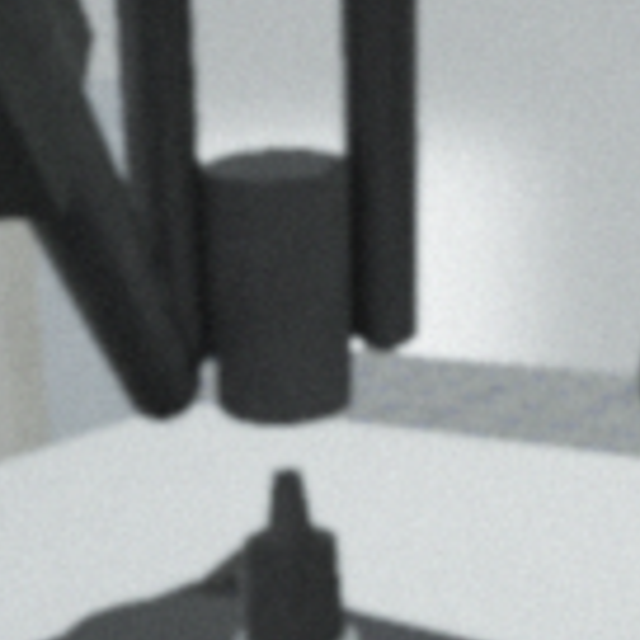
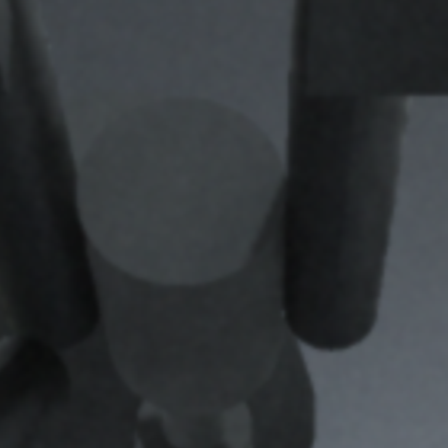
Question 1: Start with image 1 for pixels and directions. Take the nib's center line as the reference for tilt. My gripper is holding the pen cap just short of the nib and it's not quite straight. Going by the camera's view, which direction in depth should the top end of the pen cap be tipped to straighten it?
Away from the camera
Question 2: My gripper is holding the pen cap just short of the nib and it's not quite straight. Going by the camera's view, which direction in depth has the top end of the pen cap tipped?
Toward the camera
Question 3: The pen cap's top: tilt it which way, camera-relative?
Away from the camera.
